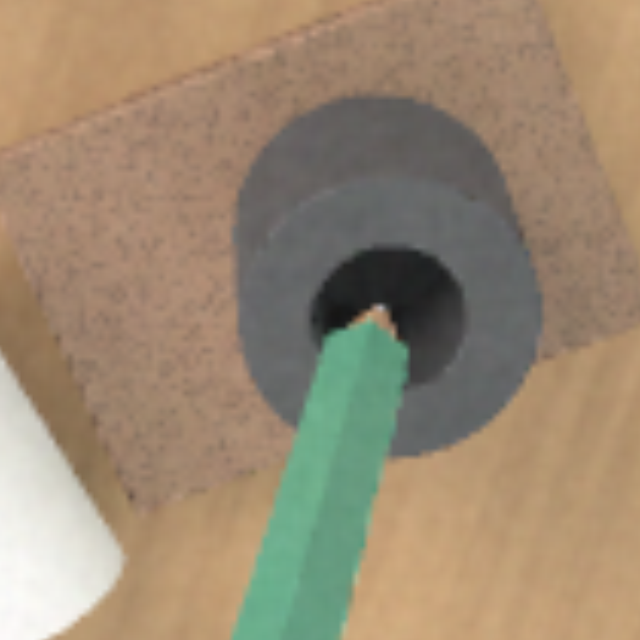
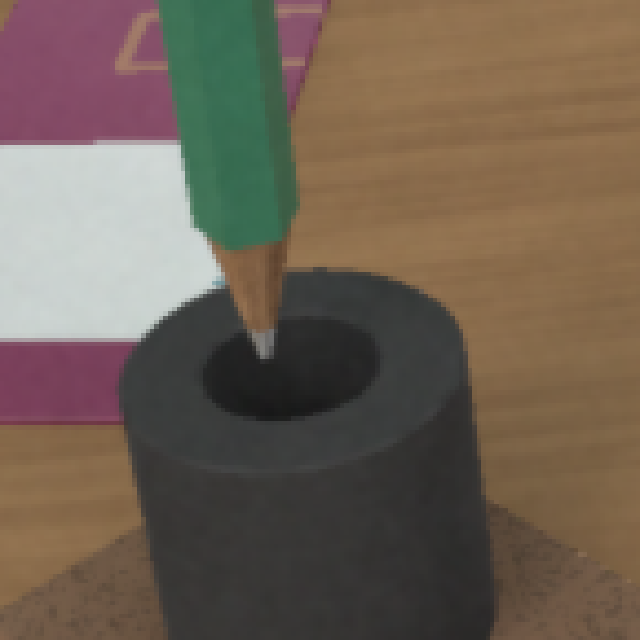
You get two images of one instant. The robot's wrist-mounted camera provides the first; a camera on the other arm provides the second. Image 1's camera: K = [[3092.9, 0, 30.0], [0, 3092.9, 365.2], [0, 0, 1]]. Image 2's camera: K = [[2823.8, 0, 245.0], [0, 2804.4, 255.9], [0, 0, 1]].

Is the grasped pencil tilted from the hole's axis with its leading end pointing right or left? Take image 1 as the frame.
right
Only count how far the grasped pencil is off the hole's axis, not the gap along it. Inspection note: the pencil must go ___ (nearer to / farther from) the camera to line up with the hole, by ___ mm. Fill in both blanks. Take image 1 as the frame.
Farther from, 2.2 mm
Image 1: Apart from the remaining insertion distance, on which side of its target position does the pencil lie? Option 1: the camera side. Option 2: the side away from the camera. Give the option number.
1
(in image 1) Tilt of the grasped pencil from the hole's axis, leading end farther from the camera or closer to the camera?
farther
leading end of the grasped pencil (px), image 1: (380, 308)
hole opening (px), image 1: (390, 321)
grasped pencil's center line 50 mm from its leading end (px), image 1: (320, 524)
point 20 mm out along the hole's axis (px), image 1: (405, 401)
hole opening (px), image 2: (290, 363)
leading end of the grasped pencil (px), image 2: (265, 355)
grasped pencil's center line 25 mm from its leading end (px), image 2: (231, 109)
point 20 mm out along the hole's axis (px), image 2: (255, 151)
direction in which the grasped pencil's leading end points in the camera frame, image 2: [0.11, 0.74, 0.66]
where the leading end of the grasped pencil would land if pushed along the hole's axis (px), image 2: (269, 377)
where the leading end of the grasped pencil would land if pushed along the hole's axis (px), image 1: (378, 299)
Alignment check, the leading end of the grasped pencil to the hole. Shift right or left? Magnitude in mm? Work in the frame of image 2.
right, 1.8 mm
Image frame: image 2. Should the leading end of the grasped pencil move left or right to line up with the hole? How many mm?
right, 1.8 mm
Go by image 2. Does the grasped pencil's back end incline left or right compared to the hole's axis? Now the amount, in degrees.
right, 1 degree
